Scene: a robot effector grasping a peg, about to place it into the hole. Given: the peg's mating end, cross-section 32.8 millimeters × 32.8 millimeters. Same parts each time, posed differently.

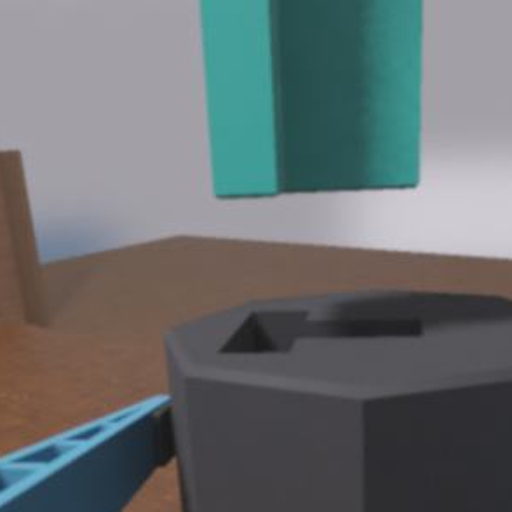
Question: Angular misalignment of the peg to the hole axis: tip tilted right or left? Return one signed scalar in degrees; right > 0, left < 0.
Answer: 0
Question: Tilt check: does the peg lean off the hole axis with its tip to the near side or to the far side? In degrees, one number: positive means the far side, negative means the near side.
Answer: 0

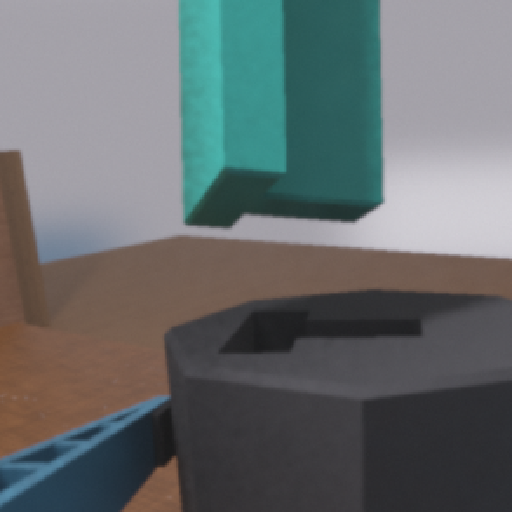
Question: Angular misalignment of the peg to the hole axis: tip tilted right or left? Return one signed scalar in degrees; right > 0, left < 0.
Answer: -1
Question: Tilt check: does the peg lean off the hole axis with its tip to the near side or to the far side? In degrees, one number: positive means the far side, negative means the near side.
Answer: -20

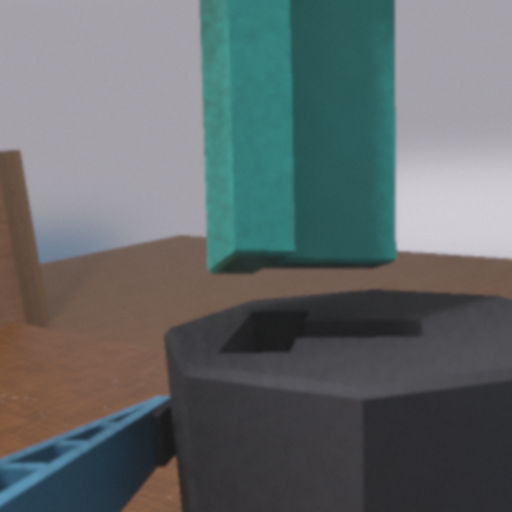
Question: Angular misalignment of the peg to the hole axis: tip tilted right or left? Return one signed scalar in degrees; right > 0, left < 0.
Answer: -1
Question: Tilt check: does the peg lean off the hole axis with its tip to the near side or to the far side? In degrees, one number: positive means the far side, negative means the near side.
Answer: -14

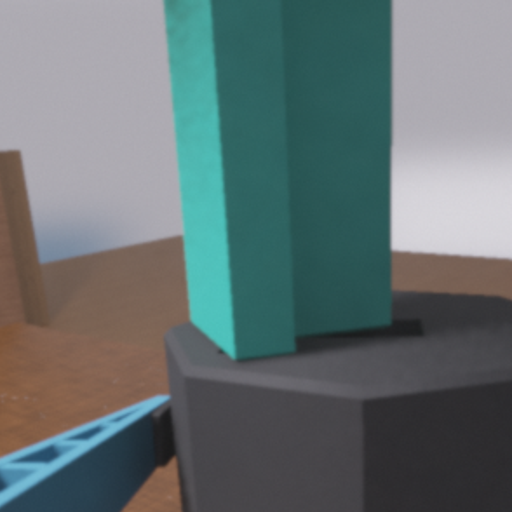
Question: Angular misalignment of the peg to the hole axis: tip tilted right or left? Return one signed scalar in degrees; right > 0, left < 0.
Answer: 0
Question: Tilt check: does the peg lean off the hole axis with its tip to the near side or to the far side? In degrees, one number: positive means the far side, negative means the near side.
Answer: 0

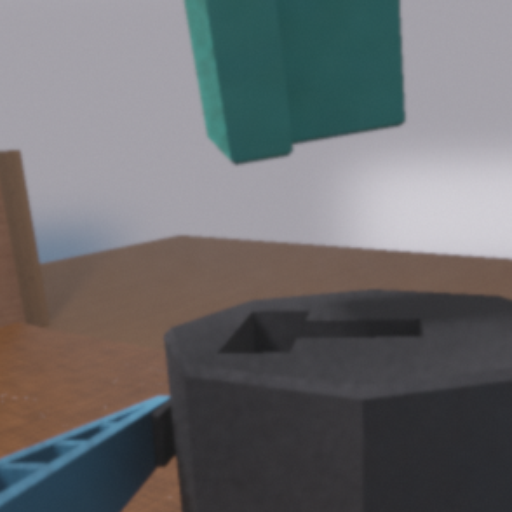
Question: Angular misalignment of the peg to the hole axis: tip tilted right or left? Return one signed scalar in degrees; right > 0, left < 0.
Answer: 5
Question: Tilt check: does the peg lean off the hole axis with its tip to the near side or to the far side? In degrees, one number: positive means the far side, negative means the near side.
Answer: 10

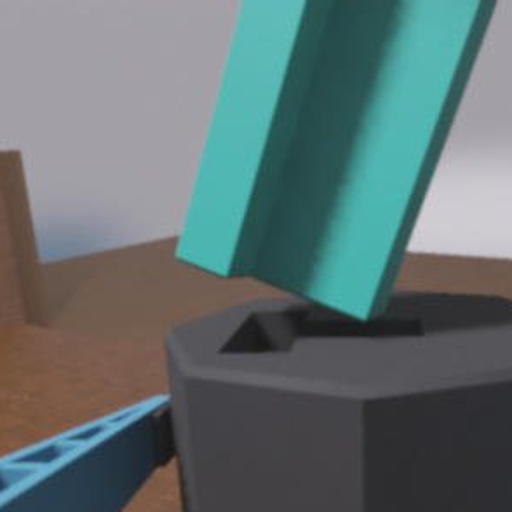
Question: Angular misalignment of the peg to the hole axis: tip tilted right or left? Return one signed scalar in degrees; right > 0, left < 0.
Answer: -20

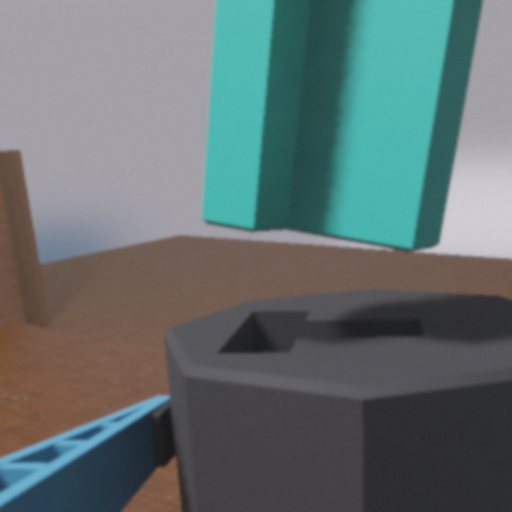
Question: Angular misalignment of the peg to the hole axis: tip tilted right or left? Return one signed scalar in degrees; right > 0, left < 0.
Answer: -9
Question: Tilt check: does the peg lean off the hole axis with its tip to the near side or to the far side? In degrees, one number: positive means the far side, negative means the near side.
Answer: 0

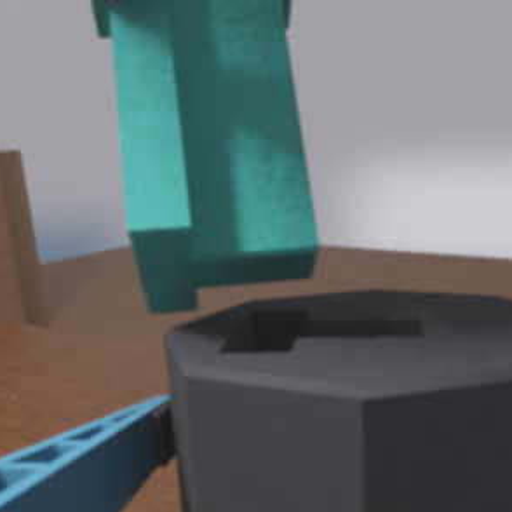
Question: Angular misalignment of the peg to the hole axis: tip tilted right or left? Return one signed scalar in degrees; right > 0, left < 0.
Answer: 5
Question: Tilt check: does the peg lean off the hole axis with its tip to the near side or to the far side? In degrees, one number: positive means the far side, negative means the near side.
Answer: -35
